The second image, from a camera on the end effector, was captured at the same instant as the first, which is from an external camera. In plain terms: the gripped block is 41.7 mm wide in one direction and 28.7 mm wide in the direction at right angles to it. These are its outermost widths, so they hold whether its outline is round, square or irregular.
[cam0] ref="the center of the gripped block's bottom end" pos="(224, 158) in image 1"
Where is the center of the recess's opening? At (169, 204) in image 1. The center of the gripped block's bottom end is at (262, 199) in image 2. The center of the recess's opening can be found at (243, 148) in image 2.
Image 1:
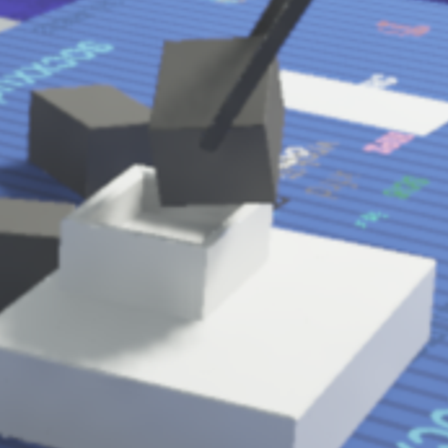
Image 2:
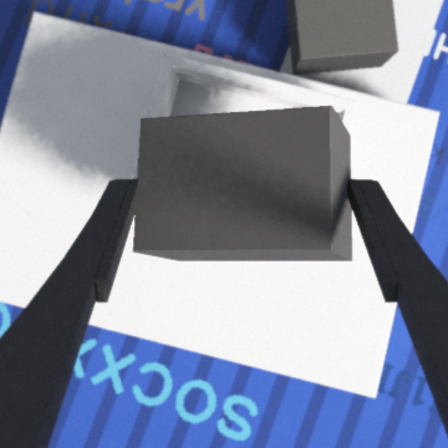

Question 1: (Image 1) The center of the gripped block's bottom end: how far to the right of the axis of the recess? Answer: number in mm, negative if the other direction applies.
13.2
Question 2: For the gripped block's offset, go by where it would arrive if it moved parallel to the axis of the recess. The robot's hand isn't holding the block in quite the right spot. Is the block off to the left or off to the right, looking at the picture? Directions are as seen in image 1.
It's off to the right.
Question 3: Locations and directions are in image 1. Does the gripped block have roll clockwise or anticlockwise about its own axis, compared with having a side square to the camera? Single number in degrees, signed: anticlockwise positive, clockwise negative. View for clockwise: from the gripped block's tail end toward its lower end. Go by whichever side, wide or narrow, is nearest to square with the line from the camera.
-9
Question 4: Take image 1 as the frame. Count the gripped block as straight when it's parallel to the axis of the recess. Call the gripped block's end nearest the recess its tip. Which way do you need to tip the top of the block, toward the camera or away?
away
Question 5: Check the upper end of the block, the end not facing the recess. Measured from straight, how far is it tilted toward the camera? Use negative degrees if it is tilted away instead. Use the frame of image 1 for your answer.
18°
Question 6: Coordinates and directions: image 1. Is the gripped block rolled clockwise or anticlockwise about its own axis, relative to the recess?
Anticlockwise
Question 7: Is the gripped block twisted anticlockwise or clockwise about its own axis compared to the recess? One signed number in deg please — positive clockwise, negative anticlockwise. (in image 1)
-14
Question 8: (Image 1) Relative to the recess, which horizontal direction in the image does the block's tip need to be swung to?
Left
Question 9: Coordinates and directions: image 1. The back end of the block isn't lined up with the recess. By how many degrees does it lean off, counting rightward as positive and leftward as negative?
-10°
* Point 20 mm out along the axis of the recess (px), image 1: (173, 132)
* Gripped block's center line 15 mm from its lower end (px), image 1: (217, 111)
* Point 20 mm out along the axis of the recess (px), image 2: (244, 142)
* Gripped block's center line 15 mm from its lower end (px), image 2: (243, 188)
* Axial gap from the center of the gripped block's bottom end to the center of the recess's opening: 12.8 mm
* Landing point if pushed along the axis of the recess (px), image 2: (260, 199)
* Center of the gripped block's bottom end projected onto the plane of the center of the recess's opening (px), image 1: (221, 205)
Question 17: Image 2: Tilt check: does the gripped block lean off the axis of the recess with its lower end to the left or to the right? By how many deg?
18° right
